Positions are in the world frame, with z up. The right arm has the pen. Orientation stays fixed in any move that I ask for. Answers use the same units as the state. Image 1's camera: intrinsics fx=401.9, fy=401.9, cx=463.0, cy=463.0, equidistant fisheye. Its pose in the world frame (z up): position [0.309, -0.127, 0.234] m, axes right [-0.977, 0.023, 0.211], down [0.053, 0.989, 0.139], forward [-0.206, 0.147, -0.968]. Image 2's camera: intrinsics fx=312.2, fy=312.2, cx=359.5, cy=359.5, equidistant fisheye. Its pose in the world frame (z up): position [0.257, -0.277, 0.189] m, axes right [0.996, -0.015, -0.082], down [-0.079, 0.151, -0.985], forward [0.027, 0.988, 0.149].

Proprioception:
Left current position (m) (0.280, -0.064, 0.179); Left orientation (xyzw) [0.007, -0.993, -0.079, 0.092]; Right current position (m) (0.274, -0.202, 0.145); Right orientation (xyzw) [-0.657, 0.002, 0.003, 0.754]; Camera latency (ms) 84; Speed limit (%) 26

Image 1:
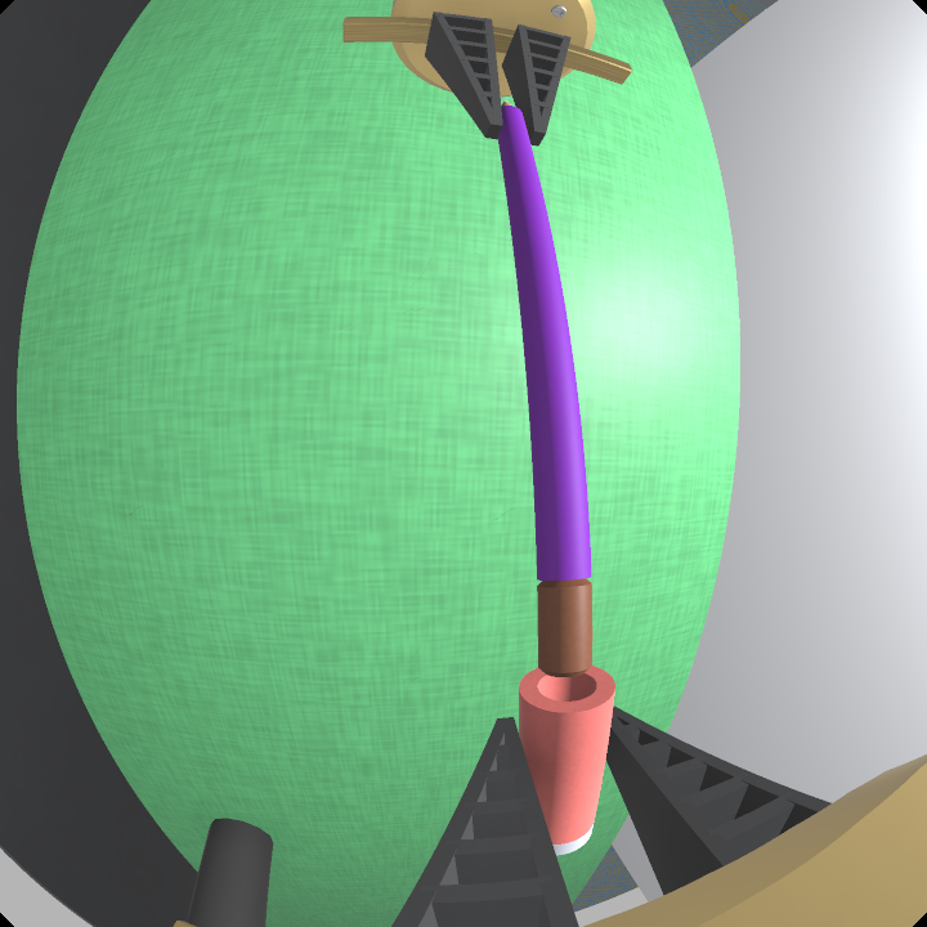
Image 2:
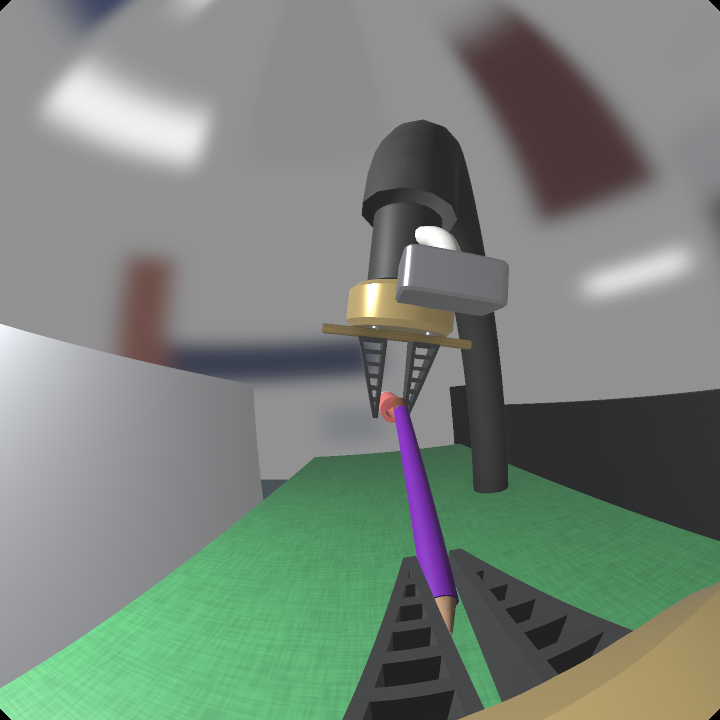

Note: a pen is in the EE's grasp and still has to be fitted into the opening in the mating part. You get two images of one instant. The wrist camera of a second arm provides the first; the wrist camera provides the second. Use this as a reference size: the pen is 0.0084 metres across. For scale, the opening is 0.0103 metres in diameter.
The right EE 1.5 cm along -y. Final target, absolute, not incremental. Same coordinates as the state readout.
(0.274, -0.217, 0.145)
